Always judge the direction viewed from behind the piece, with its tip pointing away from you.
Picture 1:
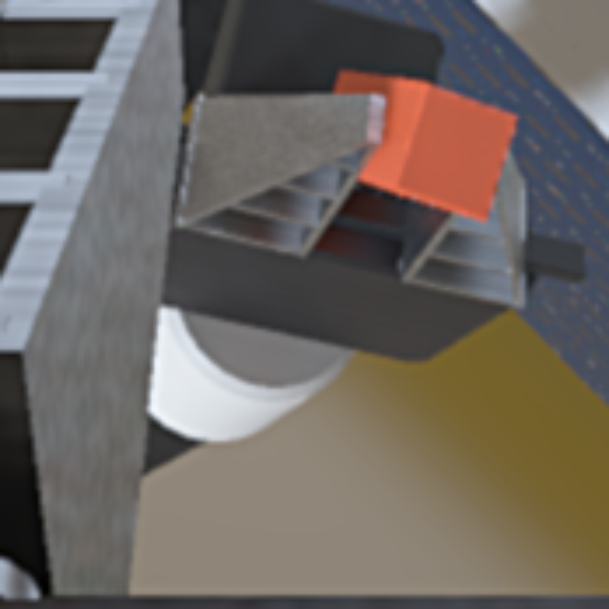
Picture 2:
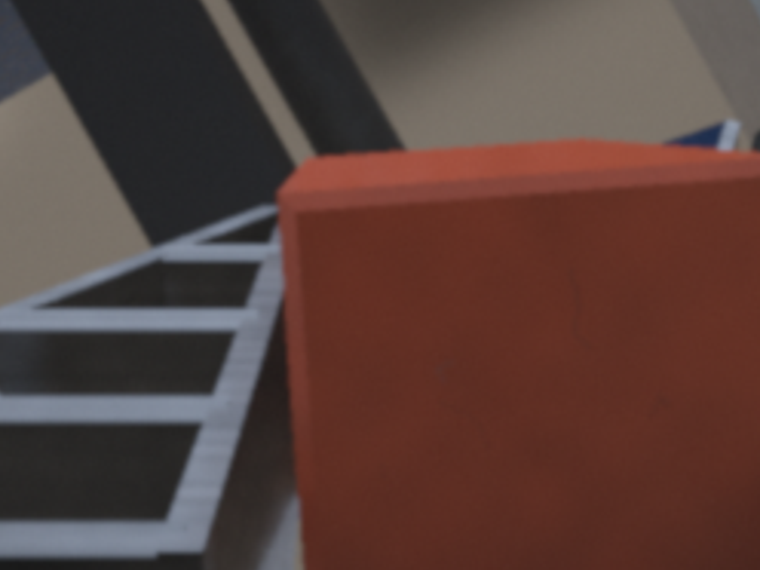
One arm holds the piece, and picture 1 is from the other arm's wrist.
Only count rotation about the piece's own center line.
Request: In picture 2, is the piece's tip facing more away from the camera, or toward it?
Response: away
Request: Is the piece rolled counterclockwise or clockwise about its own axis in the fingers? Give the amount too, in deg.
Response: counterclockwise, 4.0°
